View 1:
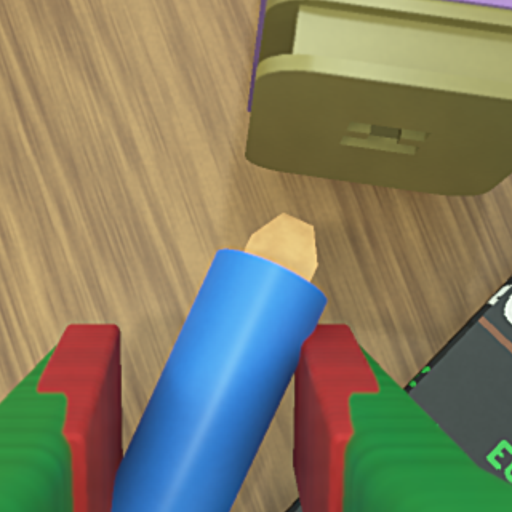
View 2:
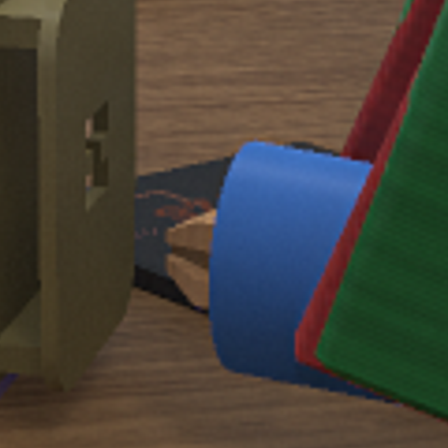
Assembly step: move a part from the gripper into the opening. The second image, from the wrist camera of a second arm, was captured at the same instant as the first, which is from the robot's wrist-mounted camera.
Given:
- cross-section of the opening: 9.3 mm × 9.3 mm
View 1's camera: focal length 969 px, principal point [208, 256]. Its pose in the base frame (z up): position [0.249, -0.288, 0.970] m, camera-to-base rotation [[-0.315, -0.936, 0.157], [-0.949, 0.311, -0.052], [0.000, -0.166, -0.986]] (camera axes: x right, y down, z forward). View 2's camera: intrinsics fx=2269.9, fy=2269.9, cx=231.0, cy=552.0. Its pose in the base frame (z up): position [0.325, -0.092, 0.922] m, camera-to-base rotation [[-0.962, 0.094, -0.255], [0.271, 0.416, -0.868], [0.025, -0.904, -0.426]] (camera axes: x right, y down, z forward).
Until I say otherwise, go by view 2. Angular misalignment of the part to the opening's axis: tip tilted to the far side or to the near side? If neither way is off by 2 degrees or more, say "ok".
far side
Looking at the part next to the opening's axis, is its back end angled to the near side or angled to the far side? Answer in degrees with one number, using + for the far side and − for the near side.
-16
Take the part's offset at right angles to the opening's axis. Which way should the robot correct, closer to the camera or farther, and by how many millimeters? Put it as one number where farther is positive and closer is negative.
+6.4 mm
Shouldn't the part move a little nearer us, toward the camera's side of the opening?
No
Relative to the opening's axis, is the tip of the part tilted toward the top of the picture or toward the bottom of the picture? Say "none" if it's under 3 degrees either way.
up
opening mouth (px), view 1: [383, 138]
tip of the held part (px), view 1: [296, 222]
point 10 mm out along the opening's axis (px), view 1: [373, 219]
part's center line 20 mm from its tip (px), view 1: [229, 368]
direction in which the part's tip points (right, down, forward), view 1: [0.42, -0.90, 0.14]
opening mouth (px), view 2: [97, 155]
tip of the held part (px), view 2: [175, 245]
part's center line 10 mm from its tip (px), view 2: [263, 262]
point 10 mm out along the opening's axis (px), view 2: [191, 163]
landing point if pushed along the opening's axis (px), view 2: [76, 236]
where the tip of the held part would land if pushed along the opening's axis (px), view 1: [307, 143]
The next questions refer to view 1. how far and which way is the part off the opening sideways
9.1 mm left
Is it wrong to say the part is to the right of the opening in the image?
Yes
